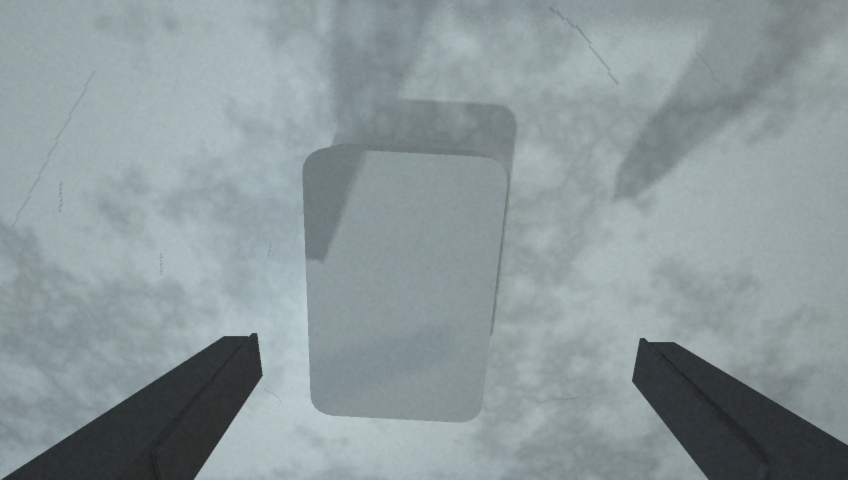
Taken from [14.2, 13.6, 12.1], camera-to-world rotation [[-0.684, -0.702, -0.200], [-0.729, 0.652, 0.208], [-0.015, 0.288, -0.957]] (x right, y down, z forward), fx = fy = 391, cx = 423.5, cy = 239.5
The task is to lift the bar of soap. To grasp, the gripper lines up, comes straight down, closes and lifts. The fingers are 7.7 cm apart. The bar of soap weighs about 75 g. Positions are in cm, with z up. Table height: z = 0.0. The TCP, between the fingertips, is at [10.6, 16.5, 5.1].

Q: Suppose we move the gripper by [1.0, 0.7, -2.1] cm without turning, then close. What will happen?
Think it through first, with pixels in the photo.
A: Open fingertips: [248, 299] and [548, 303]
Their height above the table: 2.9 cm
Way in: clear.
Between the pads: nothing. They close 0.6 cm short of it.
Answer: The fingers miss it, and close on air.
